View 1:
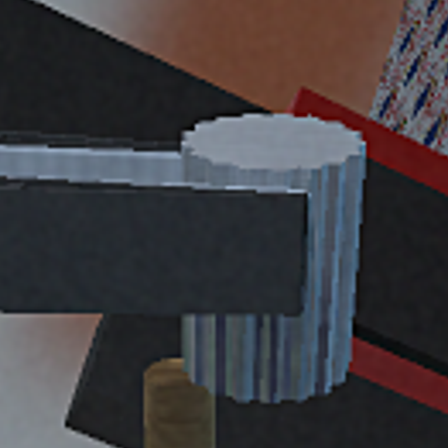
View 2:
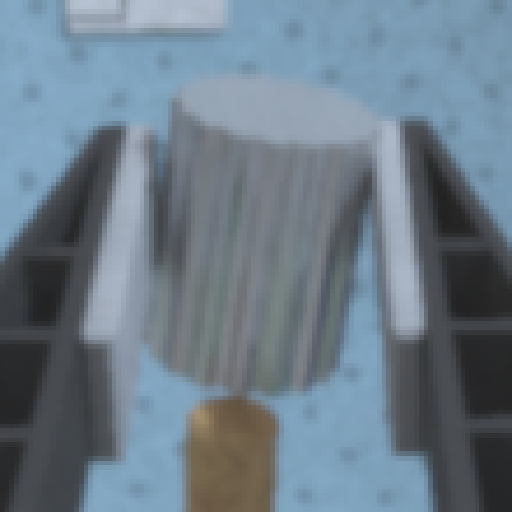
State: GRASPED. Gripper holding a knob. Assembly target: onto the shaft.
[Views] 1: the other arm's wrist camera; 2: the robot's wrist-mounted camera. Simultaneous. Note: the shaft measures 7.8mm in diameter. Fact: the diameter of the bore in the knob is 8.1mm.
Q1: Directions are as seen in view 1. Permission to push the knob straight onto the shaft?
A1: No. Tilt the knob's rear end 6.4° to the far side, pivoting on its leading end. Move the knob 9.1 mm left and 2.3 mm to the far side. Then push it straight on.
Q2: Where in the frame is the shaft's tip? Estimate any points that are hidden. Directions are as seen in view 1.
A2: (179, 368)
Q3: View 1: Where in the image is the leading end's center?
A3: (265, 365)
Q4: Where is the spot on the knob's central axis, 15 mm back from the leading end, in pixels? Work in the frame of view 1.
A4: (270, 220)
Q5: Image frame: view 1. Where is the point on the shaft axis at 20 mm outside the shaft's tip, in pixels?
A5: (177, 167)
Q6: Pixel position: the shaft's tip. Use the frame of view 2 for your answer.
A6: (232, 414)
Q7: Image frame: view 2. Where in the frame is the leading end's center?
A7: (240, 350)
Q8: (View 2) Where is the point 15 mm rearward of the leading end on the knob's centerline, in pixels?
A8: (265, 191)
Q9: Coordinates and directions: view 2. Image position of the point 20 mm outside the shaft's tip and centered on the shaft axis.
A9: (239, 191)
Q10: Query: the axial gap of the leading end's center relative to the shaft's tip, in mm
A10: 1.1 mm
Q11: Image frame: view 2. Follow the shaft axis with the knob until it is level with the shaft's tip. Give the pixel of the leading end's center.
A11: (240, 362)
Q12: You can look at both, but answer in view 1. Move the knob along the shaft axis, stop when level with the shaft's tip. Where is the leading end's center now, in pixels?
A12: (265, 376)
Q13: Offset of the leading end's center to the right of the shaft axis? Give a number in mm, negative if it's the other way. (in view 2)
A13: +0.5
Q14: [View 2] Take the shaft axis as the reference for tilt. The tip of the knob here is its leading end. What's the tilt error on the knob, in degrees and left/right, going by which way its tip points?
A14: 6.2° left
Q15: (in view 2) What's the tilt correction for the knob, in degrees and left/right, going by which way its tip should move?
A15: 6.2° right
